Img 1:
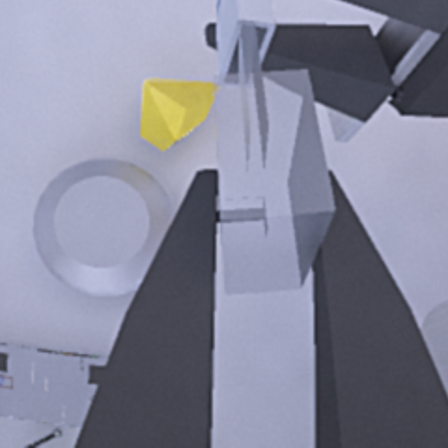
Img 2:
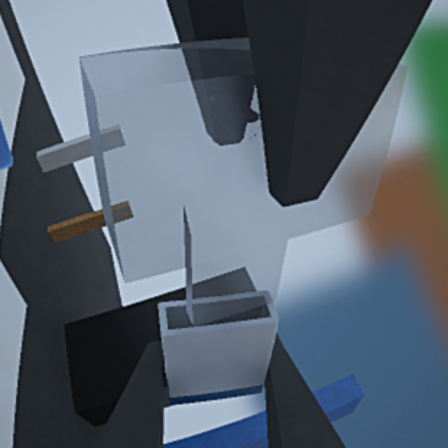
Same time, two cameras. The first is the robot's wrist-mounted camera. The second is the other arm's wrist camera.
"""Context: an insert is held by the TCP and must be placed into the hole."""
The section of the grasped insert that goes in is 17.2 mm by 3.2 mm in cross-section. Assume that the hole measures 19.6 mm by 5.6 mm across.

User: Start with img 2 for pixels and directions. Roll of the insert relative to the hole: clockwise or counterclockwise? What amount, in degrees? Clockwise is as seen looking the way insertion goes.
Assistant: 12° counterclockwise

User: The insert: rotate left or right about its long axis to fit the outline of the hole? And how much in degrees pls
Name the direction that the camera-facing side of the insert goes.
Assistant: 12° left

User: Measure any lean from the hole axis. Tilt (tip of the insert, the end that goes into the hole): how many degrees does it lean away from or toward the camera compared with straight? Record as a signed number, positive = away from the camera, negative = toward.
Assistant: 3°

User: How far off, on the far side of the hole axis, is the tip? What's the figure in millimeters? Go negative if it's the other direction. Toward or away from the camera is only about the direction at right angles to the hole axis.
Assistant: 1

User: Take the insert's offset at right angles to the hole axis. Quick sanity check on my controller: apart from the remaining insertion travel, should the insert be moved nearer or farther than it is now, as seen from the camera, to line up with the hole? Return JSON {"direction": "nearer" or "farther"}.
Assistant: {"direction": "nearer"}

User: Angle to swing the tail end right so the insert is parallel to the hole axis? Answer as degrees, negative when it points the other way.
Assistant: 0

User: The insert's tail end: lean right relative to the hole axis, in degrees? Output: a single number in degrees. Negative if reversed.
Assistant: 0

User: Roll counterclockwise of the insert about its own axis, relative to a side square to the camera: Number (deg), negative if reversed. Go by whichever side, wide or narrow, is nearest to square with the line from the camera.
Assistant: 28
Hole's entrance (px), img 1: (244,56)
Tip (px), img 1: (246,49)
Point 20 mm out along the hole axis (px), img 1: (248,132)
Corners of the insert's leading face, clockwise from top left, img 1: (239,23), (254,22), (252,72), (238,73)
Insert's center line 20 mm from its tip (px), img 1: (255,126)
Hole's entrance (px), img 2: (218,312)
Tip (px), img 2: (232,308)
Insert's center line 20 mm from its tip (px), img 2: (239,228)
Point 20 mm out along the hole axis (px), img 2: (221,229)
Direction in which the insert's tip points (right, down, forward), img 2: [0.01, 0.78, 0.62]
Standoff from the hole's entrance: 0 mm
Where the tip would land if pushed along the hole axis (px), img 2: (232,309)
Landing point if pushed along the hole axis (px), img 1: (246,48)

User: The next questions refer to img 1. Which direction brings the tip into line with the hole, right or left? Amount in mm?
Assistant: 0 mm
